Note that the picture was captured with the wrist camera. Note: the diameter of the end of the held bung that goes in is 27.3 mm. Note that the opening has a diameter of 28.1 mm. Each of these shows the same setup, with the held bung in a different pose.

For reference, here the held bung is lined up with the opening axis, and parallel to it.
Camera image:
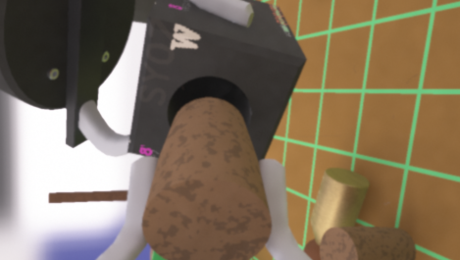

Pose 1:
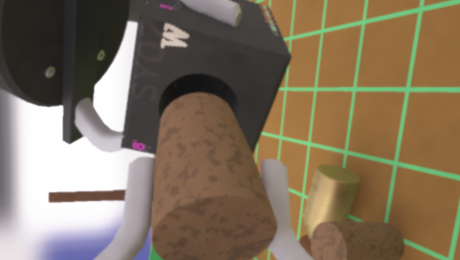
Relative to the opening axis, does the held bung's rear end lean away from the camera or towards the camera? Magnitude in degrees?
7.2 degrees away
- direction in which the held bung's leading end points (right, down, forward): [-0.13, -0.71, 0.70]

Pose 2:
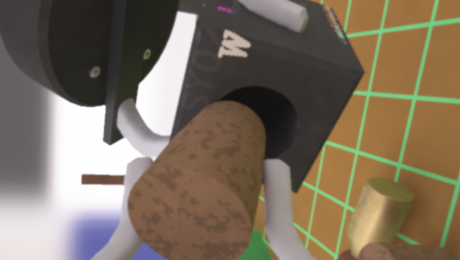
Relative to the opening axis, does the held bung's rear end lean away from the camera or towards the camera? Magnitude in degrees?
4.9 degrees towards
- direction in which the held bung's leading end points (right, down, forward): [0.25, -0.54, 0.80]

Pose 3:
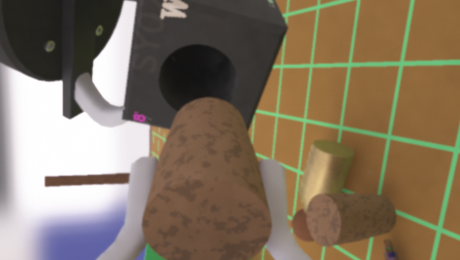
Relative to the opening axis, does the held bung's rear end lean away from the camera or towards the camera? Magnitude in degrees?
2.5 degrees towards
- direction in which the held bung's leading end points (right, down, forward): [0.00, -0.61, 0.79]
